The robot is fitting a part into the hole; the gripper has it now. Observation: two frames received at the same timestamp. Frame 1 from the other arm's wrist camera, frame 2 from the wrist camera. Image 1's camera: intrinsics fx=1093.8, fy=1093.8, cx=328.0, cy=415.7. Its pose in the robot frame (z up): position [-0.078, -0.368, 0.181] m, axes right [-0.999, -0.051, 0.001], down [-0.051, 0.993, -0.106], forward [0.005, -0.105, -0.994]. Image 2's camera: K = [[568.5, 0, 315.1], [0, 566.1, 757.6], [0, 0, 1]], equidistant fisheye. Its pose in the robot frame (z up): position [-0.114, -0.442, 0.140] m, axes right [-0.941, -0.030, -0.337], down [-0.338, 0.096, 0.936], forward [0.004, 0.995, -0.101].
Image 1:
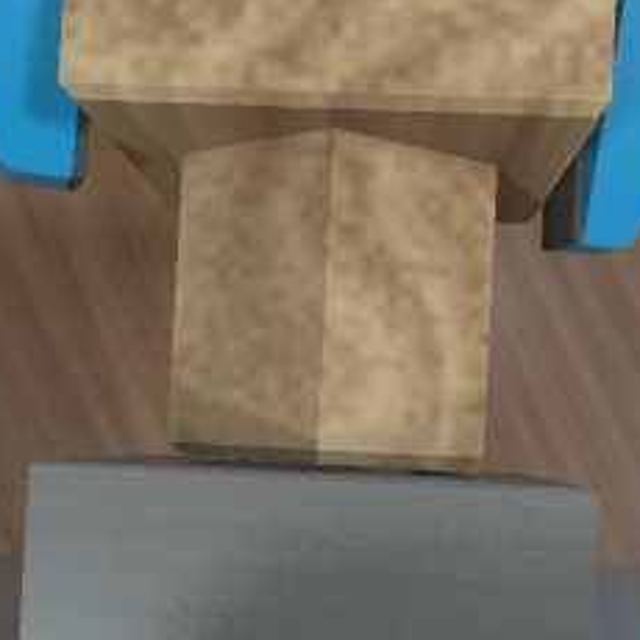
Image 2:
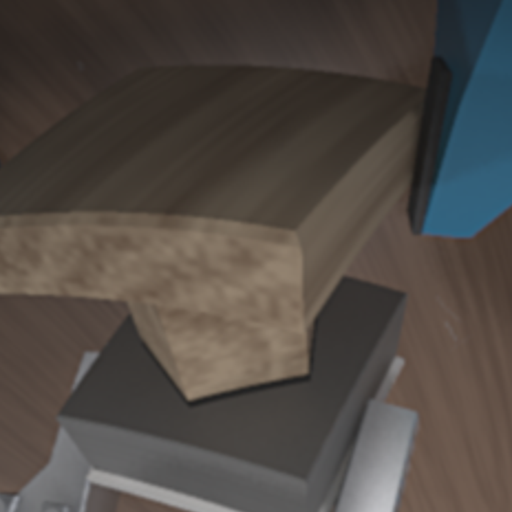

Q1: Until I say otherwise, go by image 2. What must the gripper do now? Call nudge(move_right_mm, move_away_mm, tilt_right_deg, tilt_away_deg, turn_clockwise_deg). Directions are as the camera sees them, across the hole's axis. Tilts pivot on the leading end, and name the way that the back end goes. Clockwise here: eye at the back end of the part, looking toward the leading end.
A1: nudge(0.1, 0.2, 0, 0, 0)
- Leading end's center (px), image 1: (326, 461)
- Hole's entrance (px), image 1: (325, 468)
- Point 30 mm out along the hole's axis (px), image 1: (341, 167)
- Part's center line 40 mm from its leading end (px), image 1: (346, 61)
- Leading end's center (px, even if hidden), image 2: (234, 336)
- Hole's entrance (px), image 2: (235, 338)
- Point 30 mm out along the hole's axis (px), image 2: (209, 197)
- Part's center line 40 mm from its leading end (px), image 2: (196, 133)
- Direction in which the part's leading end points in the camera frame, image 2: [0.00, 0.02, 1.00]
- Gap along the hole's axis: 1 mm
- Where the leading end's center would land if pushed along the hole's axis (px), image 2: (234, 339)
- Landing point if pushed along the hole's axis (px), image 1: (325, 468)
